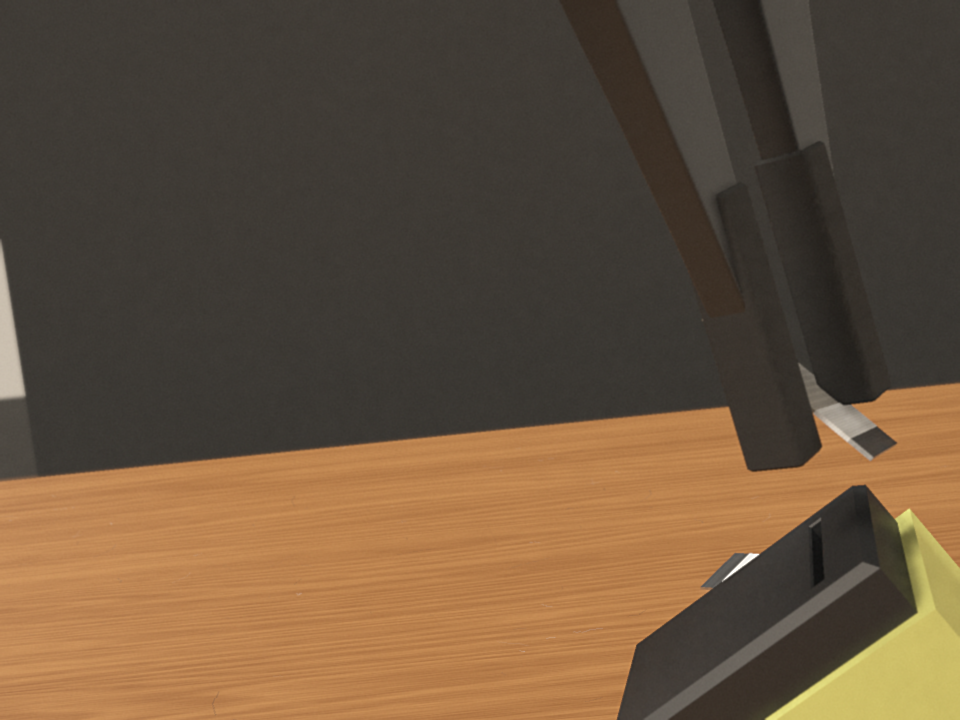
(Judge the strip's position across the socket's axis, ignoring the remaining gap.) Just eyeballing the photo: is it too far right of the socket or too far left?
It's too far right.
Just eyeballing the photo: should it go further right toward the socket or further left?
It should go further left.
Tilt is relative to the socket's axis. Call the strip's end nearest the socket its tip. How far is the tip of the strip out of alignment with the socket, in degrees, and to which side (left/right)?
10 degrees, right
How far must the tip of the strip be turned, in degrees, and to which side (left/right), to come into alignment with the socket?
10 degrees, left
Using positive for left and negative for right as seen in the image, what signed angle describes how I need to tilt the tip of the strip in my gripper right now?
10°
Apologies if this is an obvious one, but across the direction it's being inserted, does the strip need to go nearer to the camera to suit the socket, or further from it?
further
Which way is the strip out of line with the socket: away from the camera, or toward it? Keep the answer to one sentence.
It is out of line toward the camera.
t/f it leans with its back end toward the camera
false
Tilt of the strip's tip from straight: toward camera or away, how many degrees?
Toward, 16°
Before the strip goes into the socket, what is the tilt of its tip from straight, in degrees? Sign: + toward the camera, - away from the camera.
+16°
